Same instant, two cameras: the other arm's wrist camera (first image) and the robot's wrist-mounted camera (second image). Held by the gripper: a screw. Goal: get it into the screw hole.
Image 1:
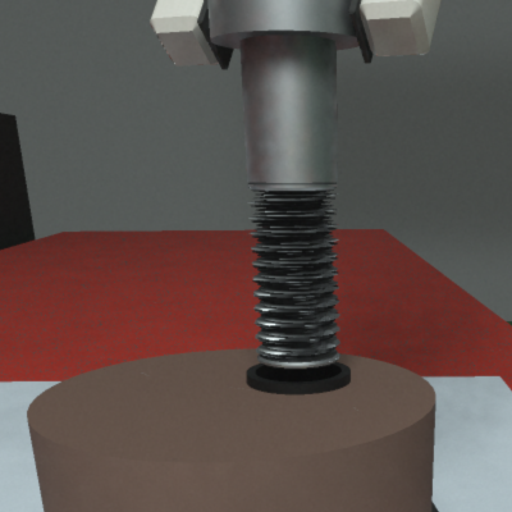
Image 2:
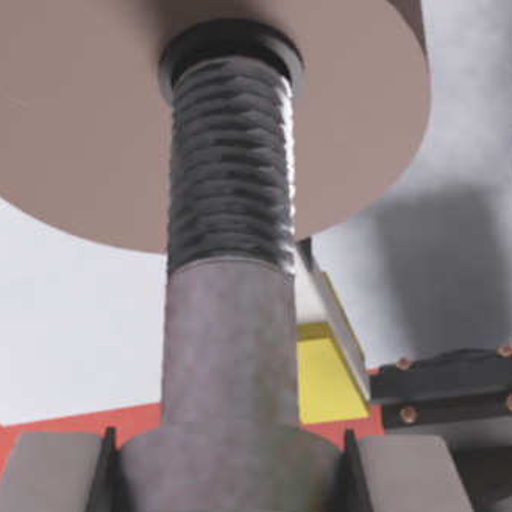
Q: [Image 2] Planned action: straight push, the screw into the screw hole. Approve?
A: Yes. It's lined up and straight, so slide it straight in.
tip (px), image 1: (298, 360)
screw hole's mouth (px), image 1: (298, 370)
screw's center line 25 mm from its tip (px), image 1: (294, 249)
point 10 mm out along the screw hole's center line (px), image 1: (297, 328)
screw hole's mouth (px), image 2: (231, 83)
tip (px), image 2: (231, 94)
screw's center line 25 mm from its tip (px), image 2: (230, 218)
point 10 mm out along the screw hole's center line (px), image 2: (230, 129)
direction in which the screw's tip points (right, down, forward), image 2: [0.01, -0.89, 0.46]
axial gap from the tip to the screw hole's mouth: 3 mm
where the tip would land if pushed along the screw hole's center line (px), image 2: (231, 83)
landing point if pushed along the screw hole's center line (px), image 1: (298, 370)
